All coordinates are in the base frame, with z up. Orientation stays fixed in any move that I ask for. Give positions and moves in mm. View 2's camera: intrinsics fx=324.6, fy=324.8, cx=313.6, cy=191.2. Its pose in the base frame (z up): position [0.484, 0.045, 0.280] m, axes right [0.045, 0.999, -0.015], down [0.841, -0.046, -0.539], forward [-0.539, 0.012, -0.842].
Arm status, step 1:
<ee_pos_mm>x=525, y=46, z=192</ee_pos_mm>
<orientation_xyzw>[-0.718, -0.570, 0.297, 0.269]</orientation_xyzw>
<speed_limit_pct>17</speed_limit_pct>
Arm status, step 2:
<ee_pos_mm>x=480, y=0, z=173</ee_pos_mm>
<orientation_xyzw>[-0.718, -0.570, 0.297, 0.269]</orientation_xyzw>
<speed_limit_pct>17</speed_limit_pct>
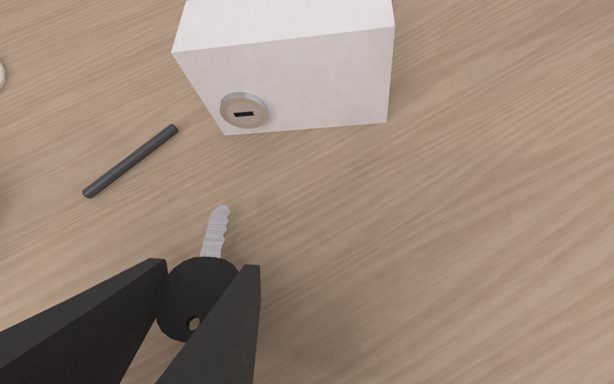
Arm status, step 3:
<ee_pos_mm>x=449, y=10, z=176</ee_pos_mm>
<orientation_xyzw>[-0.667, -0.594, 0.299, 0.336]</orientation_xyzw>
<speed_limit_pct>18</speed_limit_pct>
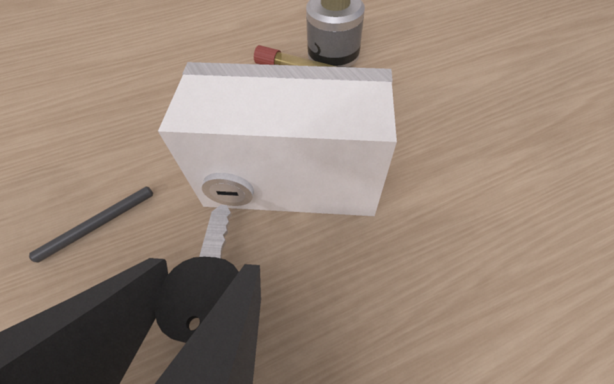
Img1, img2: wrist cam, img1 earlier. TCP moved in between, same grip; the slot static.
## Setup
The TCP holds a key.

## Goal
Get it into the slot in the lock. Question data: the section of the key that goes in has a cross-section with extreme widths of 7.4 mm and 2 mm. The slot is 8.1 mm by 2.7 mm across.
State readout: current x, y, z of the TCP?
x=449, y=10, z=176
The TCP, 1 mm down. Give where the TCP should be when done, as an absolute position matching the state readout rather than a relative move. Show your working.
Now at x=449, y=10, z=176
Move by x=0, y=0, z=-1
x: 449 + 0 = 449
y: 10 + 0 = 10
z: 176 - 1 = 175
=> x=449, y=10, z=175
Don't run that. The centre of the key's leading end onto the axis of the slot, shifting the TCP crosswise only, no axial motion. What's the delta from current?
x=0, y=0, z=0
